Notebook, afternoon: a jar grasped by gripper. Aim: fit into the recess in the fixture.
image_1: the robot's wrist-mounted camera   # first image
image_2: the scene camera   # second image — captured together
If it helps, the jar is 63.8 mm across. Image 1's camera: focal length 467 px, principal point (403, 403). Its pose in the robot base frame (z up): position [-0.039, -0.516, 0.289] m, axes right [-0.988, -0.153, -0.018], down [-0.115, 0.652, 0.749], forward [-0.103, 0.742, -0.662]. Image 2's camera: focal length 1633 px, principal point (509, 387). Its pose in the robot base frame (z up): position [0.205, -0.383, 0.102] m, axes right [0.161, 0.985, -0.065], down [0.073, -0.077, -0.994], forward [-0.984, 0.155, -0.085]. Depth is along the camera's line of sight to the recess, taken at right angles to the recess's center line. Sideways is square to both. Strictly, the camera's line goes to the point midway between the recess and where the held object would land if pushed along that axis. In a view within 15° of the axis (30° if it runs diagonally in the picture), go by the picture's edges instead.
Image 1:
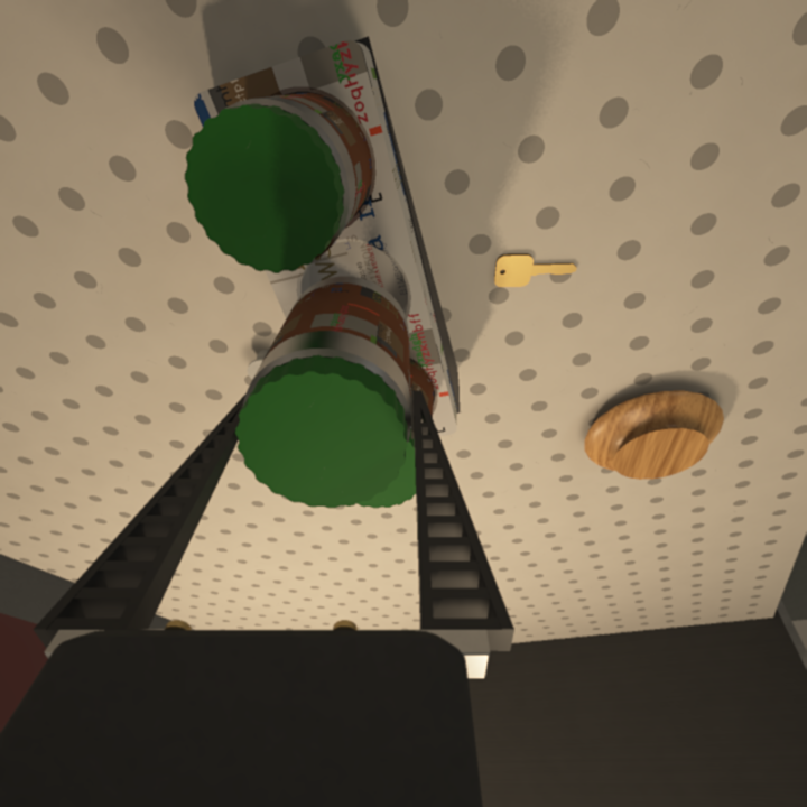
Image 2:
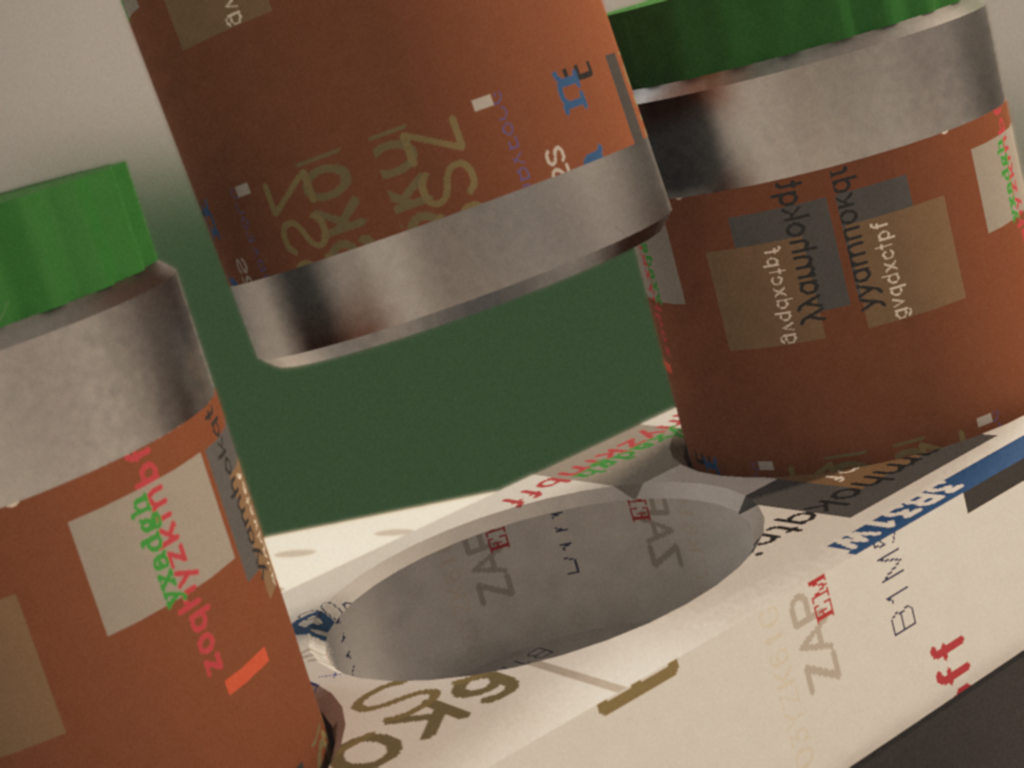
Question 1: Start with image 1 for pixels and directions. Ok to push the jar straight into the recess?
No. Swing the jar's tail end 3 degrees to the left and 4 degrees away from the viewer, pivoting on its leading end. Move the jar 6 mm to the left and 1 mm toward the viewer. Then slide it straight in.
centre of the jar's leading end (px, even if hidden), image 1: (349, 334)
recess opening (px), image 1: (353, 297)
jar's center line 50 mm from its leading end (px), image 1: (338, 380)
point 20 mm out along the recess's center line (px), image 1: (347, 311)
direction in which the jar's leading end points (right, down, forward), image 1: [0.00, -0.53, 0.85]
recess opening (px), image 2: (533, 570)
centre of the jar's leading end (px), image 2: (468, 293)
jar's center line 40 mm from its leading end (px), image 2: (373, 30)
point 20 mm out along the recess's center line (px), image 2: (497, 445)
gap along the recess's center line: 42 mm
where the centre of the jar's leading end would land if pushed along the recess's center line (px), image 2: (543, 556)
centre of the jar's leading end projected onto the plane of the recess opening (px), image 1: (361, 303)
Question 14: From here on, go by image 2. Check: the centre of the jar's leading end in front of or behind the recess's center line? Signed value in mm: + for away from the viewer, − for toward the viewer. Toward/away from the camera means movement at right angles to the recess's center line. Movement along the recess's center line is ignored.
5
